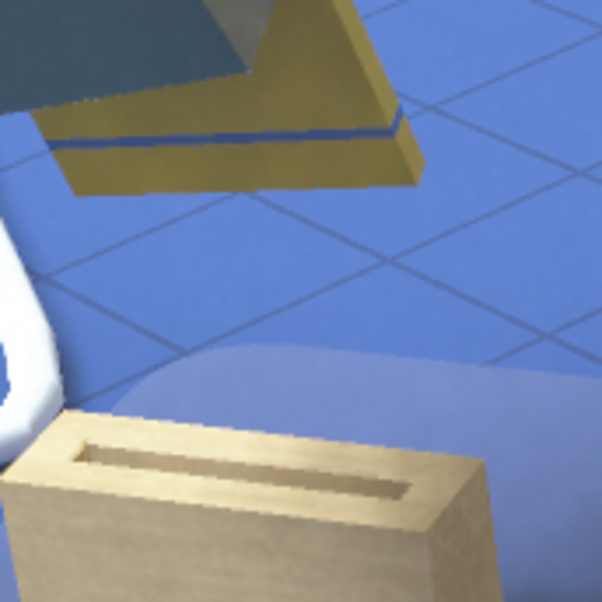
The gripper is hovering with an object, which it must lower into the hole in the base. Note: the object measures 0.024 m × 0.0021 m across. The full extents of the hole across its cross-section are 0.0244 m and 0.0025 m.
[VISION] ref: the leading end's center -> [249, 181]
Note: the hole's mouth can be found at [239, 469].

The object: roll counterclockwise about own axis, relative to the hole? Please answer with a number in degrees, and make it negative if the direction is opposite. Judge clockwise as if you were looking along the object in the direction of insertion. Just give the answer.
+4.9
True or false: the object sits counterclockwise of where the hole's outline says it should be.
True.
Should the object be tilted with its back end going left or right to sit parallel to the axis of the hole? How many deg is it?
Right, 13.5°
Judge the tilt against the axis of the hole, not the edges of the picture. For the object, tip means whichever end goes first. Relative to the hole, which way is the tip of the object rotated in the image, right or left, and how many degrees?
Right, 13.5 degrees
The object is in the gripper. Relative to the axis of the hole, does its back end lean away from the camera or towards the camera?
Towards
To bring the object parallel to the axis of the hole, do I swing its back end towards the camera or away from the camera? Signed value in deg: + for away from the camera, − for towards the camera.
+16.8
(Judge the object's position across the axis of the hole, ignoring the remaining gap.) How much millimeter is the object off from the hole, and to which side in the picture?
3.6 mm to the right
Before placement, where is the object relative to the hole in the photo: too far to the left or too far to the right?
It's too far to the right.
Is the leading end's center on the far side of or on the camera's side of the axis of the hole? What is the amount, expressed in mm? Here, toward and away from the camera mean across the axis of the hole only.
Camera's side, 3.2 mm
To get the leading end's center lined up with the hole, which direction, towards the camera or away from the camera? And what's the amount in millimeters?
Away, 3.2 mm
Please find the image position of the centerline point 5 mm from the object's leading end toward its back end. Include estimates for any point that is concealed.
[222, 127]
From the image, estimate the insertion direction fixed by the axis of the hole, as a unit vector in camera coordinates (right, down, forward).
[0.10, 0.86, 0.50]
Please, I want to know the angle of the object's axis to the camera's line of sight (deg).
49.3°
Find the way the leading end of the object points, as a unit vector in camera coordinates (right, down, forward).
[0.28, 0.63, 0.72]
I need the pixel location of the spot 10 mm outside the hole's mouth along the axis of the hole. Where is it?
[217, 336]
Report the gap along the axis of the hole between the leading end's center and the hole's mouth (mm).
22.1 mm
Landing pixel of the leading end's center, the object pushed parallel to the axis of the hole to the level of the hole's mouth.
[296, 483]
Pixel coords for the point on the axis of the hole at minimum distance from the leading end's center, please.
[190, 169]
